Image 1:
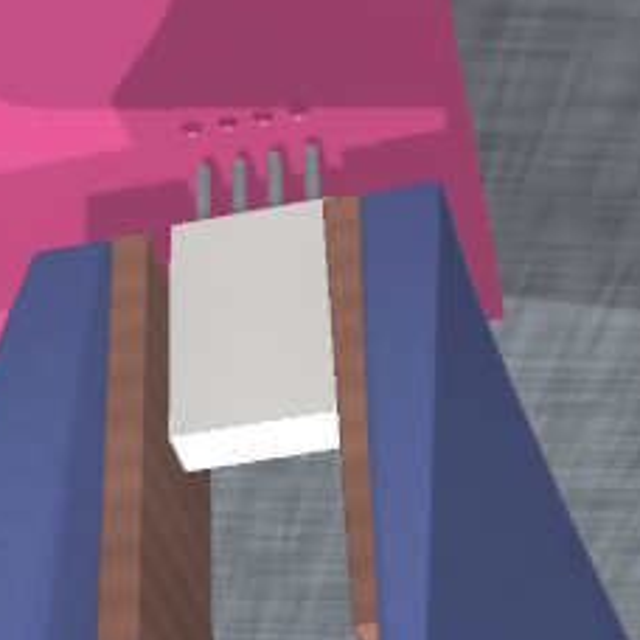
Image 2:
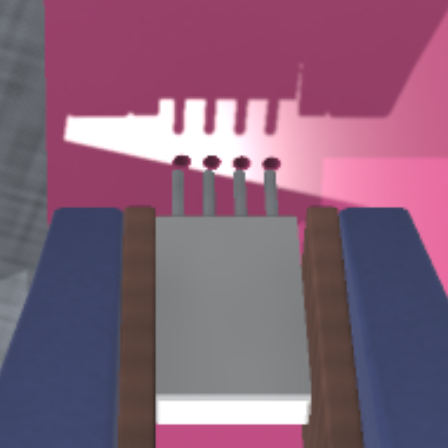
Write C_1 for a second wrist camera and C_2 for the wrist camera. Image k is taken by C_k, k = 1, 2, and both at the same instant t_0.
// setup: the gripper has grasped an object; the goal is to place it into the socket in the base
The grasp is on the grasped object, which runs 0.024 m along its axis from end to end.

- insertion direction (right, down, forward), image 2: [0.00, -0.62, 0.78]
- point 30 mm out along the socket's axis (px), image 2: [240, 446]
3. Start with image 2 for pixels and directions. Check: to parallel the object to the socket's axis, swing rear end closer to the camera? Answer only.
yes
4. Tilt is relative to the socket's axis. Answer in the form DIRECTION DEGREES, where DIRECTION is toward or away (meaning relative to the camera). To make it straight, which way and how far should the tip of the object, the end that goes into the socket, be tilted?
away 5
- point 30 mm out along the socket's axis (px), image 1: [268, 512]
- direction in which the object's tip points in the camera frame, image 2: [0.00, -0.69, 0.72]
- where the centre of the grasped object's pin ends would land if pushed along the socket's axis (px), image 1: [254, 129]
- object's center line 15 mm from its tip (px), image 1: [262, 331]
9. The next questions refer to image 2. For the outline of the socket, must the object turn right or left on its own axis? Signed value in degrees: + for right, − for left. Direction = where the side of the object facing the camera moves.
2
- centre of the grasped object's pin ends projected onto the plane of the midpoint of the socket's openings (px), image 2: [222, 152]
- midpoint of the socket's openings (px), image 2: [226, 163]
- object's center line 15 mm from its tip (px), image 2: [229, 317]
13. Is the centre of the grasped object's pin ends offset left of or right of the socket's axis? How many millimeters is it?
0.3 mm left
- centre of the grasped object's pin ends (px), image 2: [223, 173]
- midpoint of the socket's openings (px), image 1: [245, 120]
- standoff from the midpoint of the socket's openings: 2.7 mm
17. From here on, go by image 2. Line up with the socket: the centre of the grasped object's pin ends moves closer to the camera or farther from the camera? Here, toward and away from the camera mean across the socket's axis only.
farther
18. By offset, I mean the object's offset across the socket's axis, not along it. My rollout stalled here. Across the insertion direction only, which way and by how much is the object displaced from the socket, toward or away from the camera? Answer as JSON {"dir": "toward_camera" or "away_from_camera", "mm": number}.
{"dir": "toward_camera", "mm": 1.2}
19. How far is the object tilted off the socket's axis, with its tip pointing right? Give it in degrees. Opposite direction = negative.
0
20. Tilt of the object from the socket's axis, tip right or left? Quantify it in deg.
0 degrees
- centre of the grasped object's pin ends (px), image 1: [255, 159]
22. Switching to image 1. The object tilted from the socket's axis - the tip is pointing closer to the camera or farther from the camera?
farther
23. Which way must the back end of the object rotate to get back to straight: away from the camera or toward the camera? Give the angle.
Away from the camera, 5°
